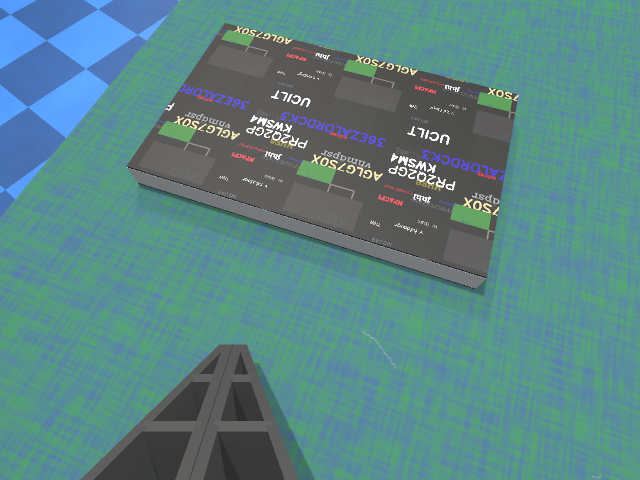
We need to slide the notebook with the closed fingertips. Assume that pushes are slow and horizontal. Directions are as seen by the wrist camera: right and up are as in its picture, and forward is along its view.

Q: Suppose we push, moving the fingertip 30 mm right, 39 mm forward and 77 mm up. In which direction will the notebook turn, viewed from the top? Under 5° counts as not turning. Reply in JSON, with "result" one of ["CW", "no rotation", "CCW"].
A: {"result": "no rotation"}
